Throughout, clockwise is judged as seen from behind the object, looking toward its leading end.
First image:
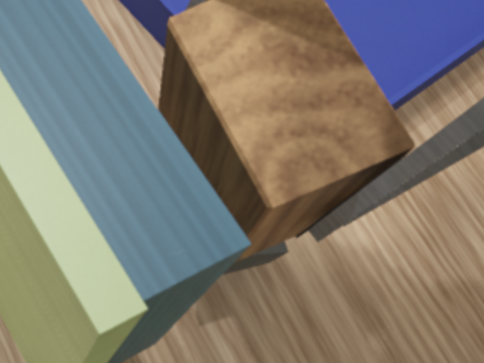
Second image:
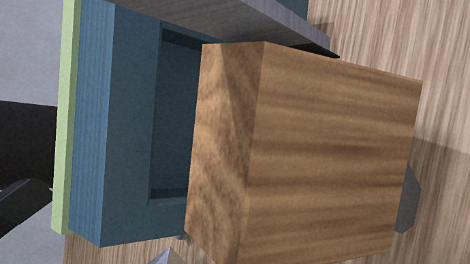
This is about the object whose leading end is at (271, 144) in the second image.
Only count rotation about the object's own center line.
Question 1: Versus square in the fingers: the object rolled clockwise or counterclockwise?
Clockwise
